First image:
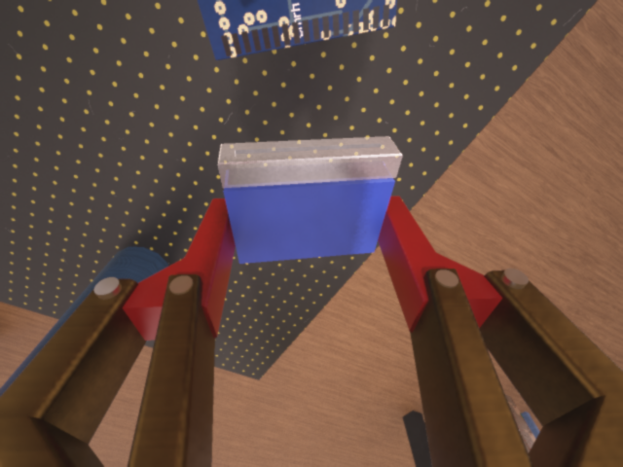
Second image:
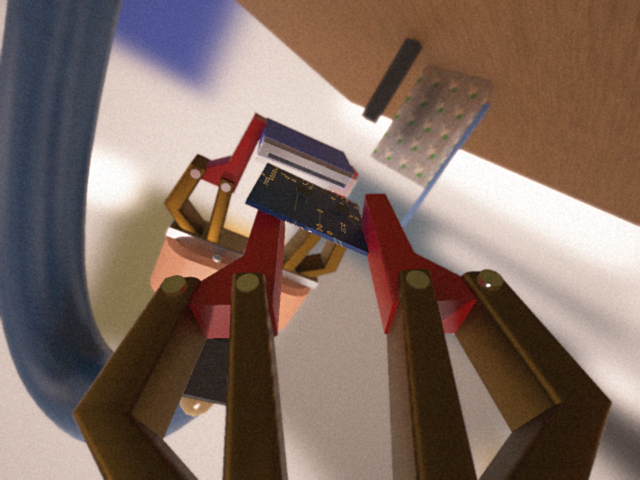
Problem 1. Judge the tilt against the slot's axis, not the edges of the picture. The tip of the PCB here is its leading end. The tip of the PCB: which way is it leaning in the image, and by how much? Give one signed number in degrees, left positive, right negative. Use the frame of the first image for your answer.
-9°
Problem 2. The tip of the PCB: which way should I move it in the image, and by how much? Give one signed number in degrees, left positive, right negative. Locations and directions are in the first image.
9°
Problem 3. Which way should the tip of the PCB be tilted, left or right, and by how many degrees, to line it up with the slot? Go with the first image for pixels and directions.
Left, 9 degrees
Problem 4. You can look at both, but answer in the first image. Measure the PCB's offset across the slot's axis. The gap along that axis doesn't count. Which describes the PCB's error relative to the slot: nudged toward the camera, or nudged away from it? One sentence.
It's nudged away from the camera.
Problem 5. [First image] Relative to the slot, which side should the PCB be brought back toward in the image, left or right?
Right
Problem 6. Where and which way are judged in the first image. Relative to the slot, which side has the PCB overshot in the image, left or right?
Left
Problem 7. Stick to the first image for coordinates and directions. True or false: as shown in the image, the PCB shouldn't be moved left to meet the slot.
True
